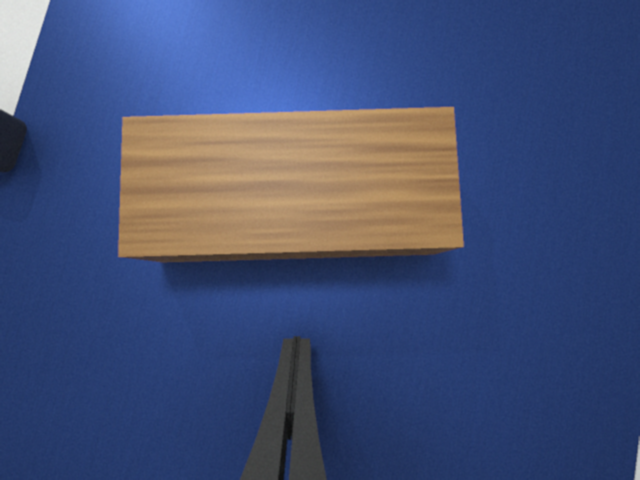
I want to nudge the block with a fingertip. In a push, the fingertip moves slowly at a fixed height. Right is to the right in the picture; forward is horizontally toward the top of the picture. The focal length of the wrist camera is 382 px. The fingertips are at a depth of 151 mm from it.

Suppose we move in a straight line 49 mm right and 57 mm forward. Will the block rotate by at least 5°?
Yes
